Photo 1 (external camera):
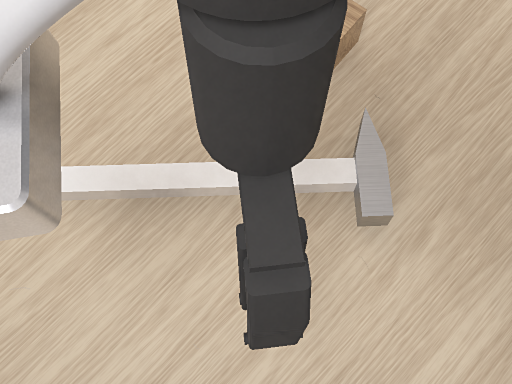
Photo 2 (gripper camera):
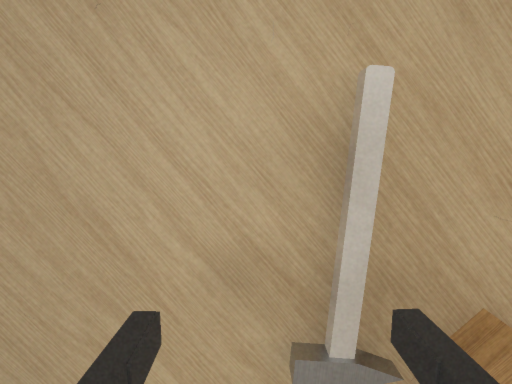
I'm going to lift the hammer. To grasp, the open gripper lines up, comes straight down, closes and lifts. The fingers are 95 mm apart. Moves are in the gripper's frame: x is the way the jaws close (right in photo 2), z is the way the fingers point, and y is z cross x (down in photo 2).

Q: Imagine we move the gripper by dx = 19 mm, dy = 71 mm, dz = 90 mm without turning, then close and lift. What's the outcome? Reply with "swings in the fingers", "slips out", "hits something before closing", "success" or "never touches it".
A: success
